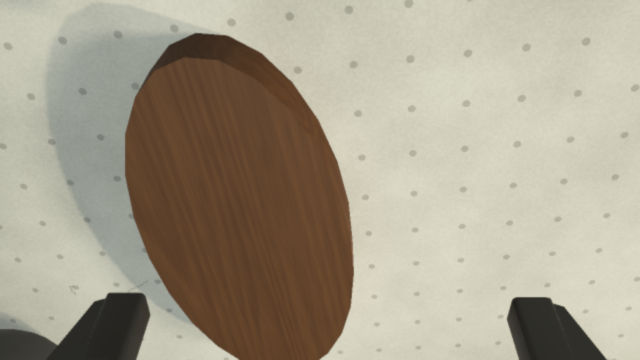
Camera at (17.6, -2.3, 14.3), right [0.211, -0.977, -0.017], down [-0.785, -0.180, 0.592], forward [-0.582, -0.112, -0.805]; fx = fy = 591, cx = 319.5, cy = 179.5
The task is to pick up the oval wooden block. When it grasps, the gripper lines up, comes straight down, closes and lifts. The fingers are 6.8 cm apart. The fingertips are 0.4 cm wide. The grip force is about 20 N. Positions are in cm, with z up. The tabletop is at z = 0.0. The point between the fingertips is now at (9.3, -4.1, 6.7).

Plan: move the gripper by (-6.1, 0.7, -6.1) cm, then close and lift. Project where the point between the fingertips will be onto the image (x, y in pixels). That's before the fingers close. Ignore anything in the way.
(268, 283)

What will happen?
It's held firmly, and lifts cleanly.

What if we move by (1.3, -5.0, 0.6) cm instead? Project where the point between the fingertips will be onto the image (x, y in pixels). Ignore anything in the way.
(616, 325)

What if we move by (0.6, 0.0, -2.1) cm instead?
(334, 209)

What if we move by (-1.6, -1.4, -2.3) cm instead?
(371, 286)
